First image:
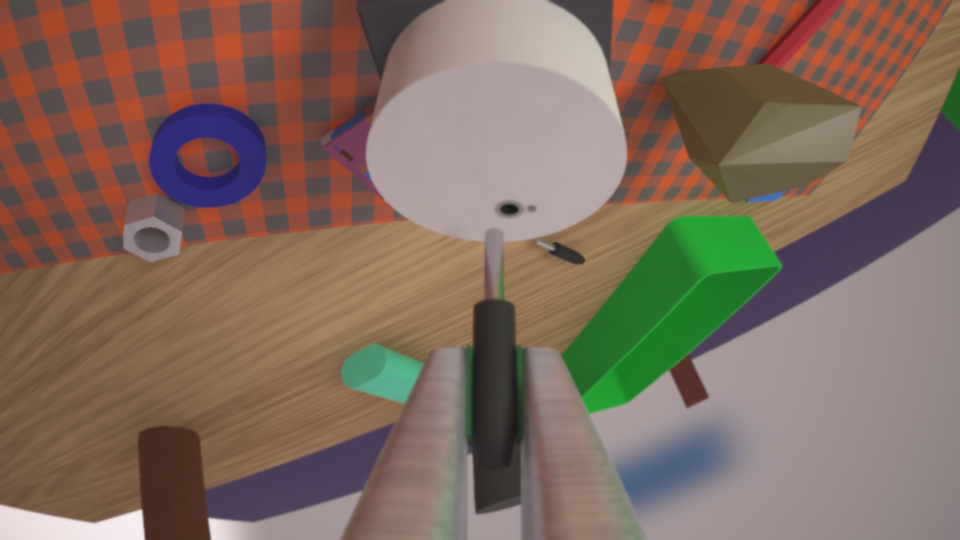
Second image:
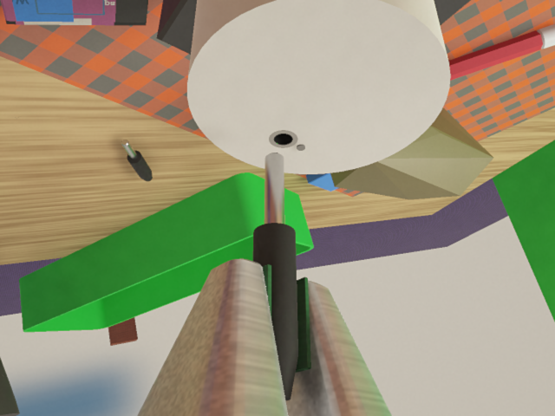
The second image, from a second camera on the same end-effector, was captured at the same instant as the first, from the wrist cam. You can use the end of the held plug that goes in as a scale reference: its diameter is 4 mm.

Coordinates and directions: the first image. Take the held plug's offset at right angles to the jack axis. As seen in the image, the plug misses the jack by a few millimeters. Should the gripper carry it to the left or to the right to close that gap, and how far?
To the right, 3 mm
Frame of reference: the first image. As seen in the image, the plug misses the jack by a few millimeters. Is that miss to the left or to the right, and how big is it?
To the left, 3 mm
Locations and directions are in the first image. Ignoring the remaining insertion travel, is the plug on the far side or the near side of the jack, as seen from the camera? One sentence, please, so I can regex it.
It is on the near side.
